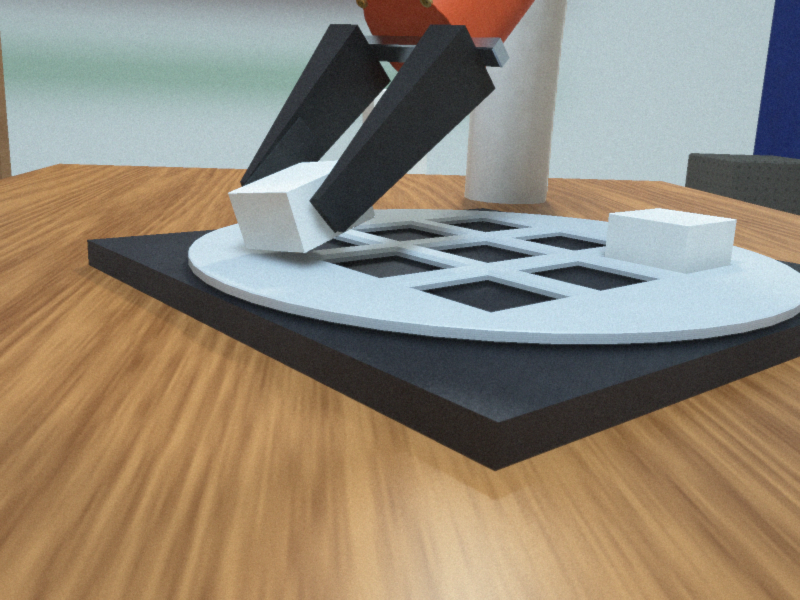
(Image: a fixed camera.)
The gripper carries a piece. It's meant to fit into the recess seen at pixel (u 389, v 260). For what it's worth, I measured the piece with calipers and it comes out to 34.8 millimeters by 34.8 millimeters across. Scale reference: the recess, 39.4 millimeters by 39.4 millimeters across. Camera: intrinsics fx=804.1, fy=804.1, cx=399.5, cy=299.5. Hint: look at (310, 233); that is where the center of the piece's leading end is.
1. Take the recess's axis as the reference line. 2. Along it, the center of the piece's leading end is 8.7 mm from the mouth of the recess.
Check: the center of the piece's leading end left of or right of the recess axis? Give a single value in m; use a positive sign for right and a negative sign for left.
-0.029

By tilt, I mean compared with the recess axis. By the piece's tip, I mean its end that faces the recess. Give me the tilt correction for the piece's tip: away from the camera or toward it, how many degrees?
Toward the camera, 6°

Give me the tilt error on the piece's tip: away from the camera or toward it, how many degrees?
Away from the camera, 6°

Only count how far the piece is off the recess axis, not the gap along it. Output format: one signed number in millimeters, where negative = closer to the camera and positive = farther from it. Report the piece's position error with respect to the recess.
5

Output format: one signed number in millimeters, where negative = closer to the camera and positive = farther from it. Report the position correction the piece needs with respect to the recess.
-5

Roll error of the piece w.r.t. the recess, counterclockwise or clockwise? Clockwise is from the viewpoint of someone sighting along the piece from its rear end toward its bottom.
counterclockwise

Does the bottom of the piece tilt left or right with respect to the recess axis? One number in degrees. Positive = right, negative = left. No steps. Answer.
17

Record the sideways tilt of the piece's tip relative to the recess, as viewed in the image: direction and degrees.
Right, 17°
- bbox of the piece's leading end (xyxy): [246, 215, 375, 253]
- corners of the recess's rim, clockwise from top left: (314, 256), (396, 247), (465, 265), (380, 276)
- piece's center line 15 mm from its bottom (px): (299, 194)
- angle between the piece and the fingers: 62 degrees
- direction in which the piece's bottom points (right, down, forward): [0.24, 0.90, 0.35]
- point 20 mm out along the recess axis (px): (391, 206)
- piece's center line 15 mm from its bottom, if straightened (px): (311, 192)
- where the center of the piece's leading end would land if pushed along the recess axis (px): (310, 256)
